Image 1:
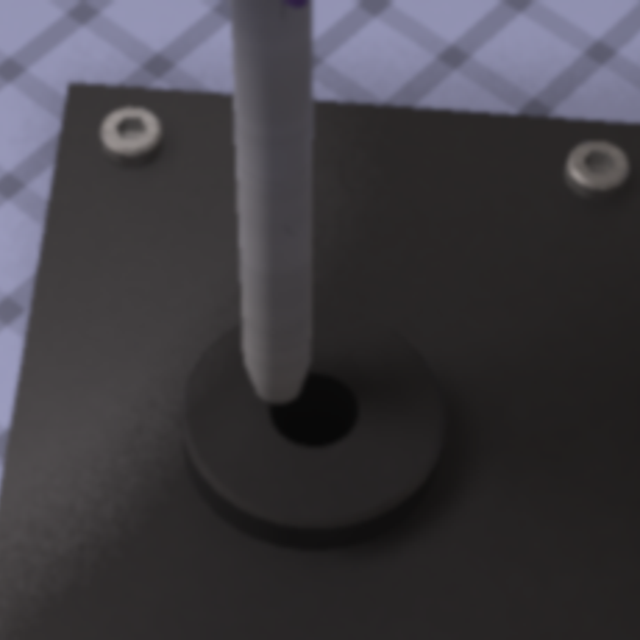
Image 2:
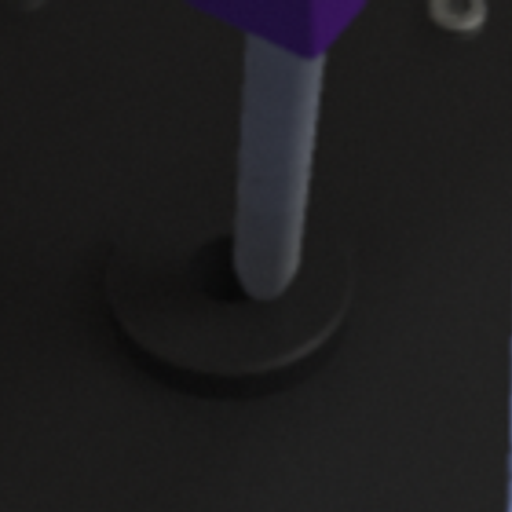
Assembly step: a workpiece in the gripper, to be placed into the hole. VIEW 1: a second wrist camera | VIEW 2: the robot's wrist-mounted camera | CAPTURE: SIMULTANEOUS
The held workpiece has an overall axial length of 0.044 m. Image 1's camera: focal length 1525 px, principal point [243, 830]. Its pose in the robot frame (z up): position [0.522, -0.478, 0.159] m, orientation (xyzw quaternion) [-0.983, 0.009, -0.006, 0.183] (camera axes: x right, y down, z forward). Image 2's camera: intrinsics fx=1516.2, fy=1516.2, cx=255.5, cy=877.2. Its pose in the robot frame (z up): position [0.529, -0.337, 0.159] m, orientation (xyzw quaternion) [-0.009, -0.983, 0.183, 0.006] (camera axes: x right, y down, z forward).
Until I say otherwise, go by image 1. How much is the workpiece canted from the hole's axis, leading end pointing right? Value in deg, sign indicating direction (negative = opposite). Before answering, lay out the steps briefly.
Leading end at [278, 387]
20 mm back along its center line: [273, 108]
If it were straight, that would be at [288, 153]
The difference has a component of 18.7 px left
At about 18.27 px/mm, that's 18.7 / 18.27 = 1.0 mm
Its rear end leans asin(1.0 / 20) = 3° that way, so its leading end points right
Answer: 3

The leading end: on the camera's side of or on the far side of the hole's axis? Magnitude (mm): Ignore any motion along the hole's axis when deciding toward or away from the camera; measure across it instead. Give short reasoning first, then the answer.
Image 1: leading end at [278, 387], hole at [313, 410]
Image 2: leading end at [263, 281], hole at [230, 269]
Let g be the gap along the axis, d the offset away from image 1's camera, and s the offset to the right in image 1
s ≈ -2.5 mm
In image 1 it looks 1.3 mm out along the axis: 0.6 g + 0.8 d + 0.02 s = 1.3
In image 2 it looks -0.8 mm out along the axis: 0.68 g - 0.73 d + 0.06 s = -0.8
Solving: g = 0.5 mm, d = 1.3 mm
Answer: Far side, 1.3 mm

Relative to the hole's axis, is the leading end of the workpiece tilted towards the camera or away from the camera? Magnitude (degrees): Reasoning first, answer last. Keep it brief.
If it were straight, the workpiece would be seen about 37° from end-on
It's seen about 48° from end-on
Its rear end leans 48 - 37 = 11° away from the camera, so its leading end points towards the camera
Answer: Towards, 11°
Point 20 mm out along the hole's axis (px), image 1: [332, 181]
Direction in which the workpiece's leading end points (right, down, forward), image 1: [0.03, 0.52, 0.85]
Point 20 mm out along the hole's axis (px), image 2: [227, 16]
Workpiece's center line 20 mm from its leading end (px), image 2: [282, 81]
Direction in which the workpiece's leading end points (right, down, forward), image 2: [-0.05, 0.19, 0.98]
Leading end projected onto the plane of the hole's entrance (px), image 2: [263, 286]
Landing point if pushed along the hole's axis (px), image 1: [277, 391]
